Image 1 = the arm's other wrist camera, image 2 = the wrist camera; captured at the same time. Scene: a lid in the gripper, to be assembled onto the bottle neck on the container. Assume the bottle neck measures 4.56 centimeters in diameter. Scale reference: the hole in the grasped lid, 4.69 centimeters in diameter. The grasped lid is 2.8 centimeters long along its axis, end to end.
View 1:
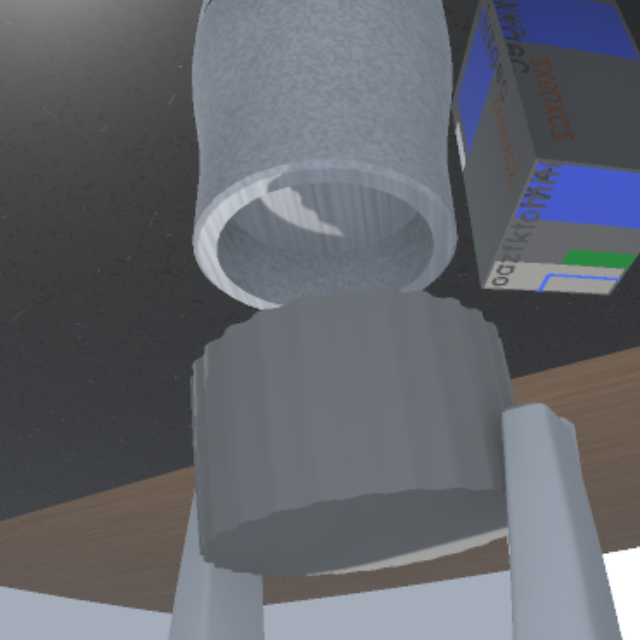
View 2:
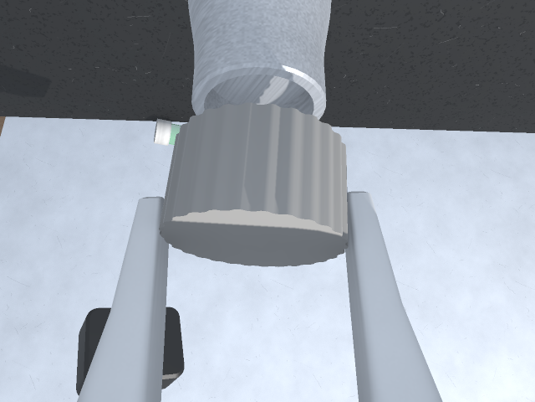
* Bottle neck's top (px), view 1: x=325, y=253
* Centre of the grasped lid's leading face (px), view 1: x=347, y=373
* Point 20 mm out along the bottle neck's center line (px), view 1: x=328, y=355
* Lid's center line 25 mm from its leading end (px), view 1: x=367, y=519
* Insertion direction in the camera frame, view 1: [-0.06, -0.94, 0.33]
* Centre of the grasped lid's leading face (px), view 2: x=260, y=155
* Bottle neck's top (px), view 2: x=259, y=110
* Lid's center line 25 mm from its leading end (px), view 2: x=254, y=232
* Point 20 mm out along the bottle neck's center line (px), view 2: x=258, y=163
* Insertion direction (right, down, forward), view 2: [0.00, -0.94, 0.35]
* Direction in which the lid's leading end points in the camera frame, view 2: [0.06, -0.92, 0.39]
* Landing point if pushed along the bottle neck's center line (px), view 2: x=261, y=98
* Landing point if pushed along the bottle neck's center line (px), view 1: x=343, y=271
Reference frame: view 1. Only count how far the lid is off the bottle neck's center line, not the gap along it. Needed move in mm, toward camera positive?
6 mm
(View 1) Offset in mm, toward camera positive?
-6 mm
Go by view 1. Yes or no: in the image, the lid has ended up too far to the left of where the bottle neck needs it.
No
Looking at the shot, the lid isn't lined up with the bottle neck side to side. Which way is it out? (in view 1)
Right
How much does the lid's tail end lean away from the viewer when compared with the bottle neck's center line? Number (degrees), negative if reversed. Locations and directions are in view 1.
0
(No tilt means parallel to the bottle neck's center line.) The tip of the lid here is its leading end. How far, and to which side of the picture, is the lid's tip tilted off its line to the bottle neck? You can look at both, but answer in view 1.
5° to the left
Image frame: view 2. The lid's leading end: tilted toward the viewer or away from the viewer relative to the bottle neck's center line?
Away
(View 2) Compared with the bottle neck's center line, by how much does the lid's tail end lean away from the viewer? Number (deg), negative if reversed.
-3
